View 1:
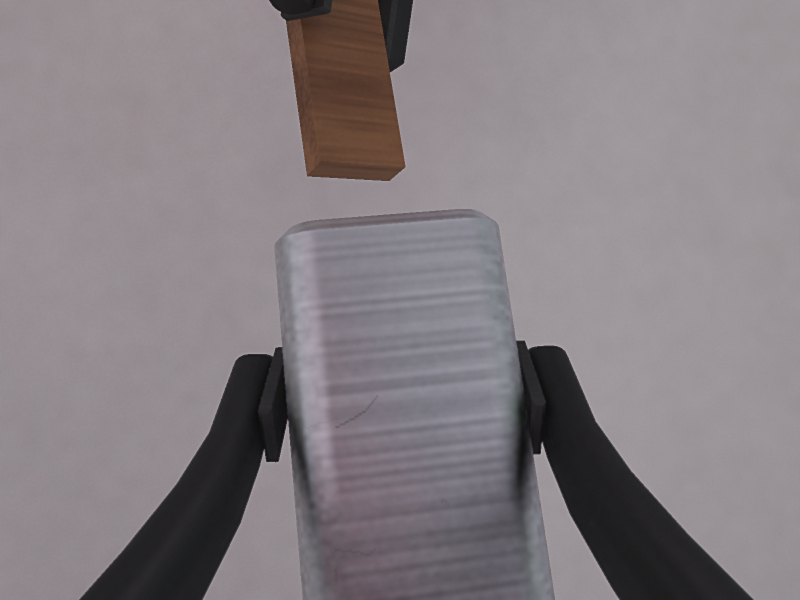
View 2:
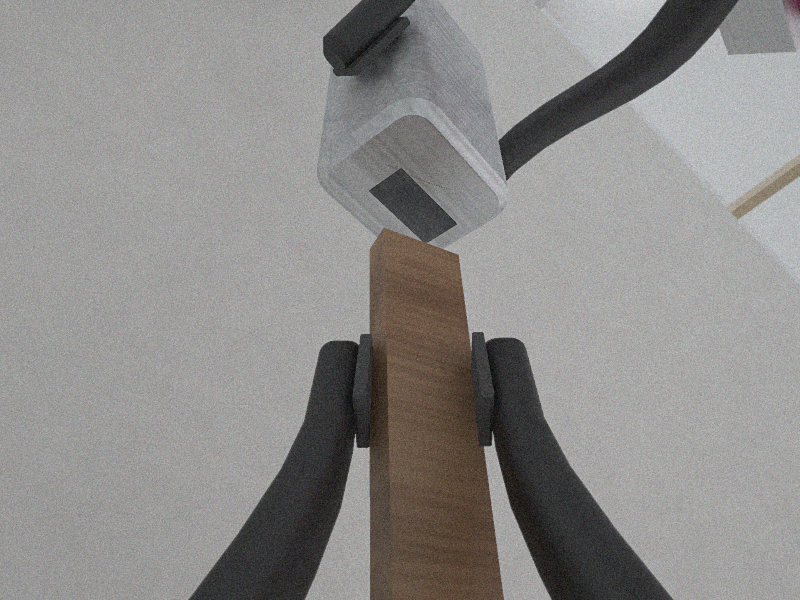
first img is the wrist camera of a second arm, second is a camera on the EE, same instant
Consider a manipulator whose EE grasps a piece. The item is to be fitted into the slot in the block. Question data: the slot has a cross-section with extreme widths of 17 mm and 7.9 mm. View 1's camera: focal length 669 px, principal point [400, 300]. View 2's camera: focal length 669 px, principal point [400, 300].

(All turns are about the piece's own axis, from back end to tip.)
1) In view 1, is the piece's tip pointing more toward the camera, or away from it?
Toward
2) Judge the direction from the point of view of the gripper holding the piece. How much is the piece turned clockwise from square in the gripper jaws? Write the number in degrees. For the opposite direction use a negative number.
29
